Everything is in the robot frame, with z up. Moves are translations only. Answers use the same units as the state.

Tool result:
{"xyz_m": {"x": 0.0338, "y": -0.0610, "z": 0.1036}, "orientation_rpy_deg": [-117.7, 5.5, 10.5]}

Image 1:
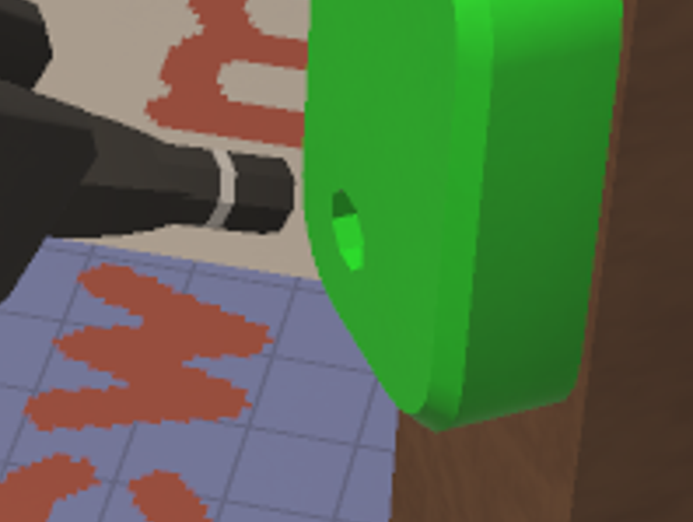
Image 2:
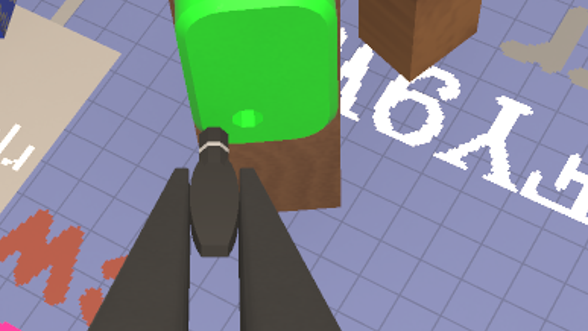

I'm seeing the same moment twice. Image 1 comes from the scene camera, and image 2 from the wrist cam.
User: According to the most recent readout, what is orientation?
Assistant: [-117.7, 5.5, 10.5]

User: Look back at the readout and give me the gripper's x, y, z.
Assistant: {"x": 0.0338, "y": -0.0610, "z": 0.1036}
